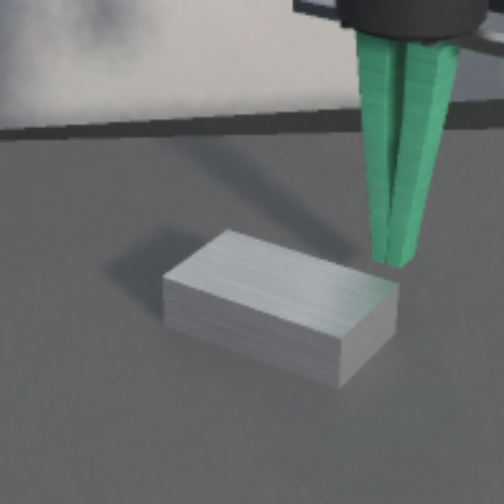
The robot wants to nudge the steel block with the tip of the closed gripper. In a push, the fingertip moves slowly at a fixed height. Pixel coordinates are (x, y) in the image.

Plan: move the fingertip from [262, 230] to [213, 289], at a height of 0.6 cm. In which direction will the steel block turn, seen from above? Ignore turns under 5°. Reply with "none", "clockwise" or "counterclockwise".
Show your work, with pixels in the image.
In the image, it goes mostly down.
The center of mass is at [280, 305]. Projected to the push's height, it's at [279, 318].
The push's line passes left of the center of mass.
Pushing down, left of the center of mass, turns it counterclockwise.
Answer: counterclockwise
